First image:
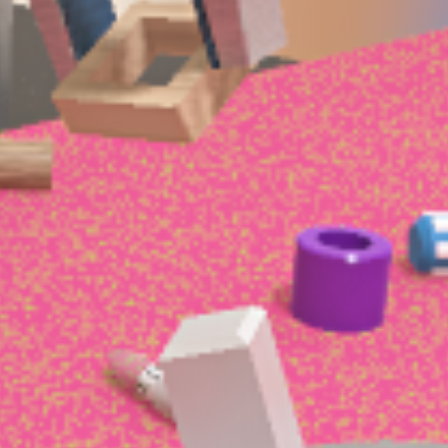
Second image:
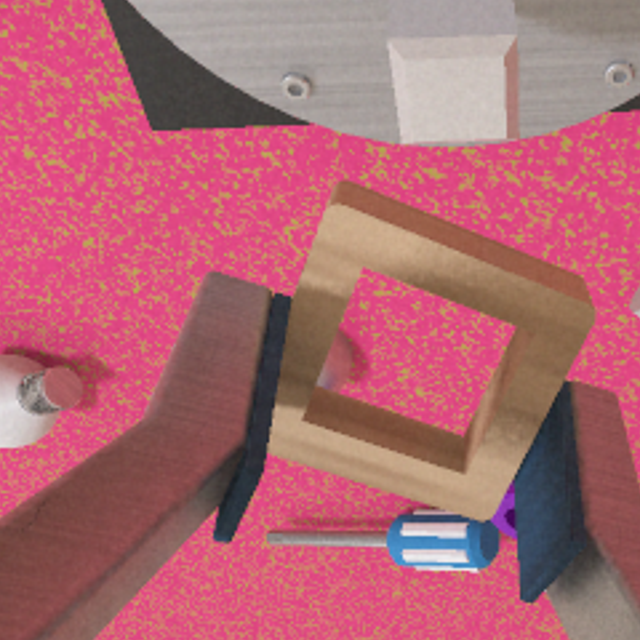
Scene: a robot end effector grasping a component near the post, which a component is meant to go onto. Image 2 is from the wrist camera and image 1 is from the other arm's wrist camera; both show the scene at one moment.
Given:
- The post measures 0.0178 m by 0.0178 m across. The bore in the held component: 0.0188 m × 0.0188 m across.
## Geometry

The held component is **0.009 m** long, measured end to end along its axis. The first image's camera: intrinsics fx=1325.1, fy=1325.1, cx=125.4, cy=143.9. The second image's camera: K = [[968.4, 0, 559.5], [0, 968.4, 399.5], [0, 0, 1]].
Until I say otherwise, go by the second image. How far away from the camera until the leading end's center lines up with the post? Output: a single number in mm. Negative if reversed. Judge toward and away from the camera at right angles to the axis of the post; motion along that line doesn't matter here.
1

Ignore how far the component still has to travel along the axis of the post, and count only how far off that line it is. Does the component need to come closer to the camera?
No.

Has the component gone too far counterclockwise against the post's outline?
No

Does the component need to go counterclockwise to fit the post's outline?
Yes

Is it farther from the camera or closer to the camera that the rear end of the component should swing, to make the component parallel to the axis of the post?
Farther

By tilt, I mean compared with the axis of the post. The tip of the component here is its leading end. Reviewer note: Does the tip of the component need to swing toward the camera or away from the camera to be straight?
The tip needs to swing 24.6° toward the camera.

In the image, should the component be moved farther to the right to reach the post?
Yes

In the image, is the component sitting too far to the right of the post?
No
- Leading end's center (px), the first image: (170, 88)
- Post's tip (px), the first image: (210, 325)
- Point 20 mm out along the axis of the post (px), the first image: (181, 226)
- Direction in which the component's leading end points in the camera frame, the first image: [0.38, 0.76, 0.53]
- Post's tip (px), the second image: (457, 100)
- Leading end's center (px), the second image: (418, 343)
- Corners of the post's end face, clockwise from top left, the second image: (403, 60), (504, 56), (506, 137), (413, 141)
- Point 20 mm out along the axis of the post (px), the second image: (462, 194)
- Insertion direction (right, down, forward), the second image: [-0.09, -0.80, 0.59]
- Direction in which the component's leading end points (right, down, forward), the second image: [-0.11, -0.48, 0.87]
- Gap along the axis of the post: 46 mm
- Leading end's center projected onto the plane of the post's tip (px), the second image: (416, 95)
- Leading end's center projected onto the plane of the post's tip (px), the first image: (237, 322)

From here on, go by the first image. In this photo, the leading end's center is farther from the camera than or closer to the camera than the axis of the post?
Closer

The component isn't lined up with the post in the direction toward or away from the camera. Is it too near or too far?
Too near
